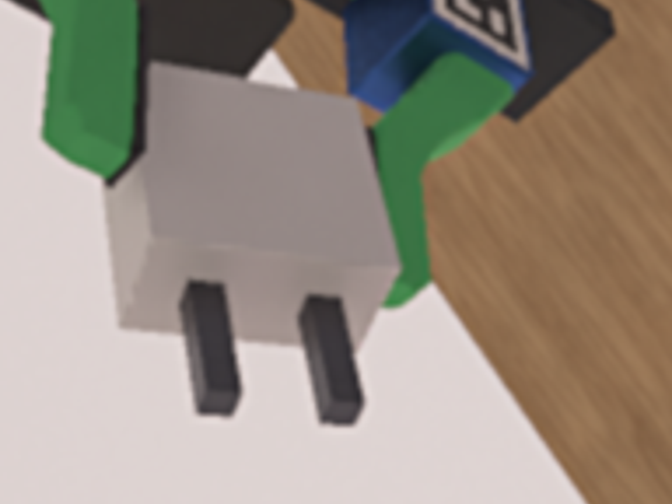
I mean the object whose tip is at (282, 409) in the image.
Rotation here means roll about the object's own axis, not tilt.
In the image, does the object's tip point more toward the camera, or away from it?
toward
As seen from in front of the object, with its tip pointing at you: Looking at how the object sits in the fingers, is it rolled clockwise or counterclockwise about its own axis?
counterclockwise
